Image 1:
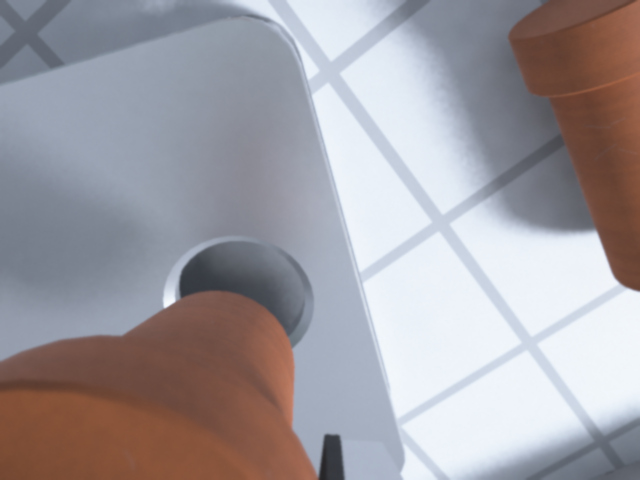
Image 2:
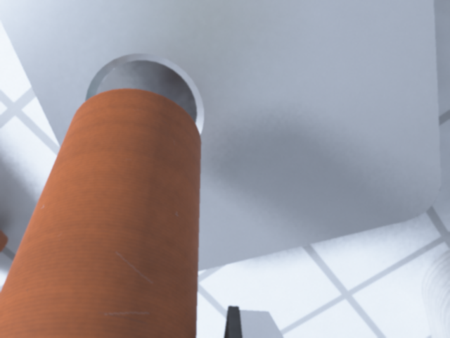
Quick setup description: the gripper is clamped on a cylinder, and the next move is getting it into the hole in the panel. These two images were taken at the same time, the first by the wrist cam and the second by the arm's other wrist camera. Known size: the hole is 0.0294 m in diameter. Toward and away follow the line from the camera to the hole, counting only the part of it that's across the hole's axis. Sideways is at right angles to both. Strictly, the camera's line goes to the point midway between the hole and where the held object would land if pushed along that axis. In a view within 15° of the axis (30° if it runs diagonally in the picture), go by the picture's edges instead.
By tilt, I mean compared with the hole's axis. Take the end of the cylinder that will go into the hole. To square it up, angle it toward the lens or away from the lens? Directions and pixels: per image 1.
Toward the lens
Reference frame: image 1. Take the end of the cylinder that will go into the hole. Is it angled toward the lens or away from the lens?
Away from the lens
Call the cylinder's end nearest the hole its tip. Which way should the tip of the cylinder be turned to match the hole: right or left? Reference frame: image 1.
Left
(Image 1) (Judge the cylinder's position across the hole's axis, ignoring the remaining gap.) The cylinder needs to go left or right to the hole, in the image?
Right
